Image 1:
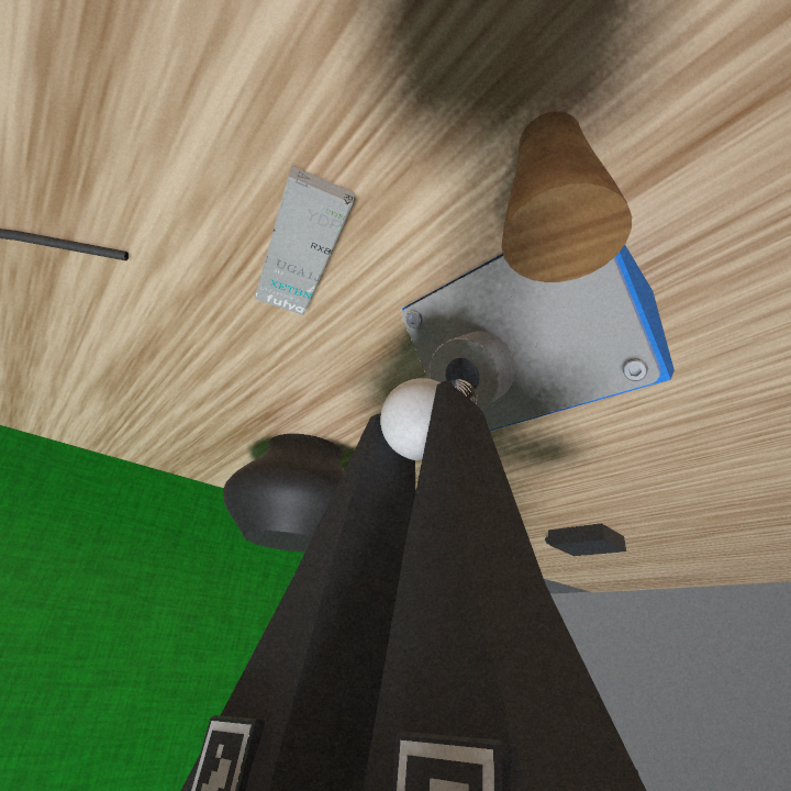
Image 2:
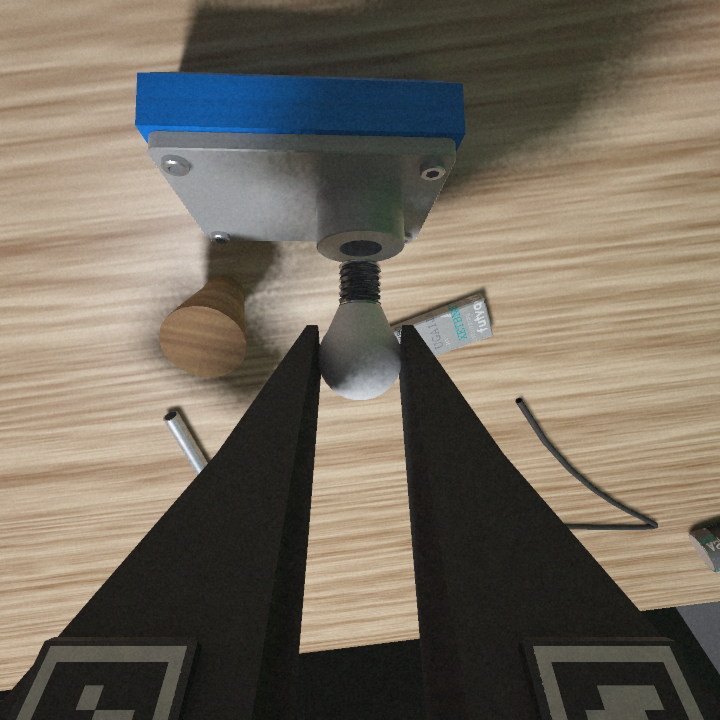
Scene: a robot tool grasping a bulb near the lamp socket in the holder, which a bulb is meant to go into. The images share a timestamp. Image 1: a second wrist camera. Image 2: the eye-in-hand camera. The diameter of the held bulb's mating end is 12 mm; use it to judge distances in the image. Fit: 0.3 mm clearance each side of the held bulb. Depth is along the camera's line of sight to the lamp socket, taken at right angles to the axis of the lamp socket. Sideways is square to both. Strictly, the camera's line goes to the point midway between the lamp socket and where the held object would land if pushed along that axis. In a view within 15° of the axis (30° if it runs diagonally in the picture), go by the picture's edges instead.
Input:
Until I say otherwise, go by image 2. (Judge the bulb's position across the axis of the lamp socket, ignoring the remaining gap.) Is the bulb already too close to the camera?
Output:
Yes
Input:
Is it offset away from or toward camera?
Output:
Toward
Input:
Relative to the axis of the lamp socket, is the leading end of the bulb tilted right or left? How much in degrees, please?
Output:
1° right
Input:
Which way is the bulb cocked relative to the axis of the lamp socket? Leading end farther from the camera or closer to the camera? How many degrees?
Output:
0°
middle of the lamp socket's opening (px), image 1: (462, 376)
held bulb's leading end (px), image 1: (461, 396)
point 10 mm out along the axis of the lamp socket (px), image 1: (448, 383)
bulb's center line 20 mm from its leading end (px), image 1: (431, 413)
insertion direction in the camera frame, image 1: [0.55, -0.26, 0.79]
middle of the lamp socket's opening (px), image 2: (360, 248)
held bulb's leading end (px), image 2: (359, 265)
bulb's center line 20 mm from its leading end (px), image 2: (359, 336)
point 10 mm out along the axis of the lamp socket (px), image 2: (361, 281)
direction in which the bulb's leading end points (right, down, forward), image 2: [0.00, -0.99, 0.11]
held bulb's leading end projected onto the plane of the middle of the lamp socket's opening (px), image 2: (359, 241)
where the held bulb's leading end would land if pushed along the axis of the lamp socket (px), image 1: (470, 391)
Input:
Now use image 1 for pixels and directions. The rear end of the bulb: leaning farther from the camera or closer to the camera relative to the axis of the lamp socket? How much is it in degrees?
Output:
1° closer
